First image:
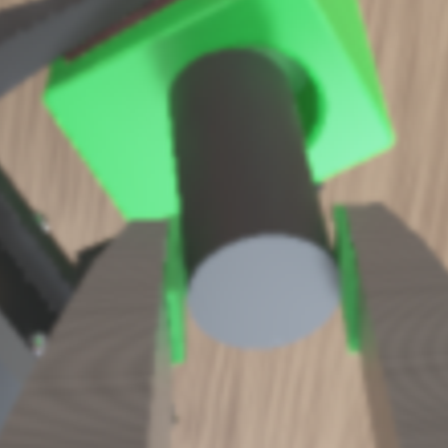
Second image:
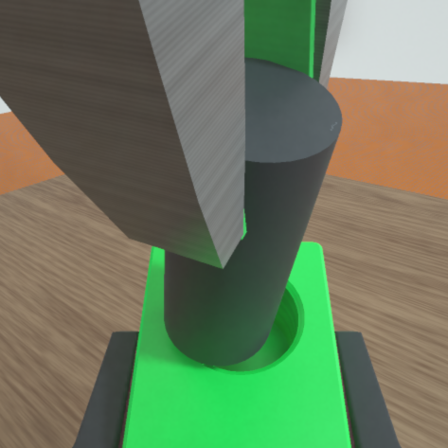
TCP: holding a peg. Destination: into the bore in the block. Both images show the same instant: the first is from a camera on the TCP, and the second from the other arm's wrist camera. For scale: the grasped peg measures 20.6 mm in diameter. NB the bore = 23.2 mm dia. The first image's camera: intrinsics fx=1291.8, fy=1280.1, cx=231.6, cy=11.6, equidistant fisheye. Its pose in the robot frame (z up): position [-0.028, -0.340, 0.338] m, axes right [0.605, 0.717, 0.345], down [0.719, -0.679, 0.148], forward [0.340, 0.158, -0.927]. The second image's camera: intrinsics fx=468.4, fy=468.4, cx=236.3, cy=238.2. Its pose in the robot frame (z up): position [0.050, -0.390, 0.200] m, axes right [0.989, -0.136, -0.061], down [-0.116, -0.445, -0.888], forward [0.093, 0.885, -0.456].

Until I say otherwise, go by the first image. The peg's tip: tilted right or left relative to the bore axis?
Left

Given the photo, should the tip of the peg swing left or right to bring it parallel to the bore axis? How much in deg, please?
4° right

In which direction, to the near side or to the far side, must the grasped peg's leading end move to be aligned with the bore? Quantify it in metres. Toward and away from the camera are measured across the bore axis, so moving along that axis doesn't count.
0.0030 m to the far side

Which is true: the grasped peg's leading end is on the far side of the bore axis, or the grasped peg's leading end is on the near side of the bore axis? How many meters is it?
0.0030 m to the near side

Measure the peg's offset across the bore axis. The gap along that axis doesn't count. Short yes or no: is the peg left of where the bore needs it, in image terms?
Yes

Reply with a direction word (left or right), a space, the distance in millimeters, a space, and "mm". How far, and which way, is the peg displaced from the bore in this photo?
left 3.3 mm

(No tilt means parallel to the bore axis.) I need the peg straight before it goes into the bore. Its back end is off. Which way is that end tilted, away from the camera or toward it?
Away from the camera.

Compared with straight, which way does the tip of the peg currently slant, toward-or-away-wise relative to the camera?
Toward the camera

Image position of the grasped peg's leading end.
[229, 101]

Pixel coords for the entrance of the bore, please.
[250, 110]

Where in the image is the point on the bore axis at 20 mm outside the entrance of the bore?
[255, 174]

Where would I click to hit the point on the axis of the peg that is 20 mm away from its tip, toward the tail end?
[243, 174]

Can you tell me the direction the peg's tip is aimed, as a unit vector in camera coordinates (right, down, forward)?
[-0.10, -0.49, 0.86]

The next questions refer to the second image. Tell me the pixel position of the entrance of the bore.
[240, 313]

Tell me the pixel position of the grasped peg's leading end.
[218, 315]

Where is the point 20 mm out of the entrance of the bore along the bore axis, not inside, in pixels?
[240, 251]

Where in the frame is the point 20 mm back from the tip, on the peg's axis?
[229, 250]

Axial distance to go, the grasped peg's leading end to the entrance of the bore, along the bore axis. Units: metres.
0.0019 m

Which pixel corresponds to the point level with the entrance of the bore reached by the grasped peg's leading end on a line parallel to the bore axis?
[218, 320]

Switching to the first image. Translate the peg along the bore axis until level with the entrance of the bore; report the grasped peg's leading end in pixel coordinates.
[229, 95]

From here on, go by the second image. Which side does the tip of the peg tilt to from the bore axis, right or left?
Left

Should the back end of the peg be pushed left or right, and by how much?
Left, 7°

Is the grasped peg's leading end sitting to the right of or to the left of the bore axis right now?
Left

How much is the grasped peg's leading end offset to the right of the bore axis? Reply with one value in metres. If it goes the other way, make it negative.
-0.0042
